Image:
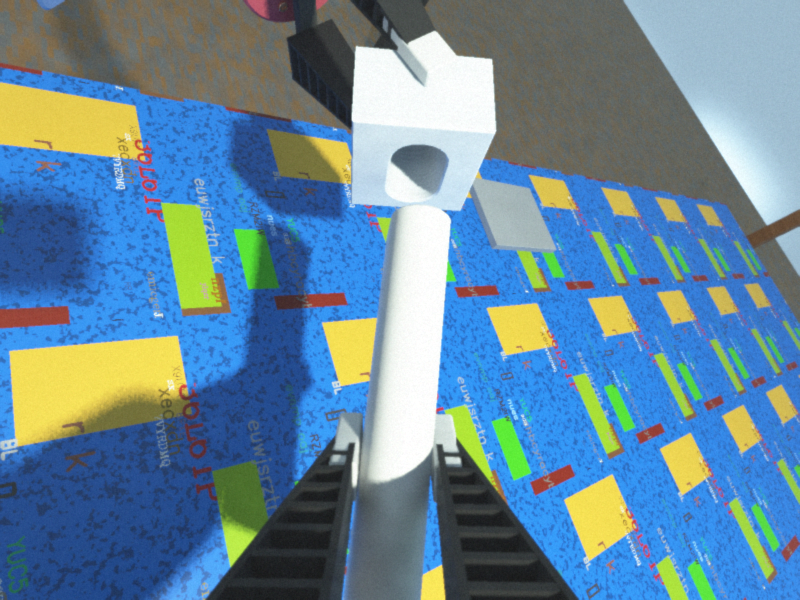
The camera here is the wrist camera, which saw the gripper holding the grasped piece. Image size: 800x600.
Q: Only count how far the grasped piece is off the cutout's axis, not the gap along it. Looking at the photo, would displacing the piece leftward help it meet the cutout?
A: Yes
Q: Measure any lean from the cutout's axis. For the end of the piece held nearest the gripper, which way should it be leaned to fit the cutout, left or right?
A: right
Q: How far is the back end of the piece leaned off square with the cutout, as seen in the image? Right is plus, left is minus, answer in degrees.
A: -5°
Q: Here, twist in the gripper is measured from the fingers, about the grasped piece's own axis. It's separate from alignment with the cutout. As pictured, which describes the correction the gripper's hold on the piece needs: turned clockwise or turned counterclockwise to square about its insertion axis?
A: It needs to be turned counterclockwise.
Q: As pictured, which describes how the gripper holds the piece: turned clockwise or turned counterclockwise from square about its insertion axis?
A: It's held turned clockwise from square.
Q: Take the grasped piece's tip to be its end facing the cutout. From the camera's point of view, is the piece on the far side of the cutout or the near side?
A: The near side
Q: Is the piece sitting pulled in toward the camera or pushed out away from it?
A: Pulled in toward the camera, 8 mm.
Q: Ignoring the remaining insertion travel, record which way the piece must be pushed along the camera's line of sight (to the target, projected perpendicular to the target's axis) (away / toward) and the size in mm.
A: Away, 8 mm
